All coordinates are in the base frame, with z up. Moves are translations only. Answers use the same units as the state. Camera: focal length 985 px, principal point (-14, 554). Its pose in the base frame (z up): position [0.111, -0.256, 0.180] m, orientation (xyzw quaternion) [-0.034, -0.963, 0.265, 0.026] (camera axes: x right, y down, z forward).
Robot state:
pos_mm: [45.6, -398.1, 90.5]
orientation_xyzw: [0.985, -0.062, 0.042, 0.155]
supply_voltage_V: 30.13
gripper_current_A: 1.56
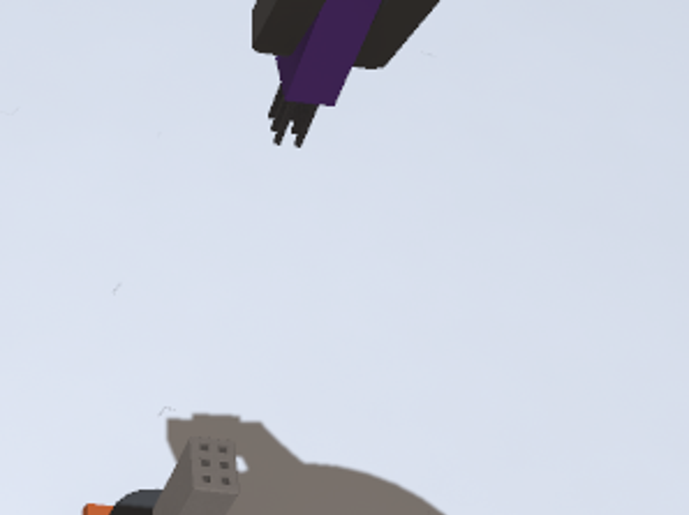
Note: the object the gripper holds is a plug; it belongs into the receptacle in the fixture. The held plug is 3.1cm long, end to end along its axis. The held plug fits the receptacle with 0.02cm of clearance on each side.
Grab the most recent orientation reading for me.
[0.985, -0.062, 0.042, 0.155]
